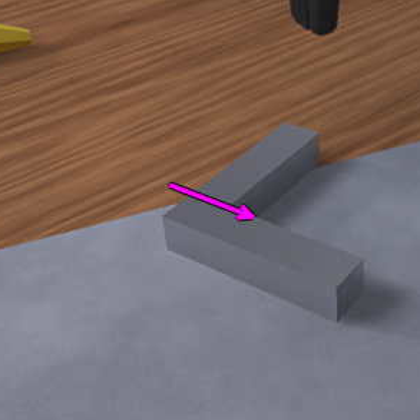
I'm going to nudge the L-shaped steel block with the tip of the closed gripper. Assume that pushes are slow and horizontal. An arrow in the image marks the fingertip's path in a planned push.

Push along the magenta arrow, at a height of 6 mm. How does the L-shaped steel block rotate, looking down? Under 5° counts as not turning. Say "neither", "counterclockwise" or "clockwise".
neither
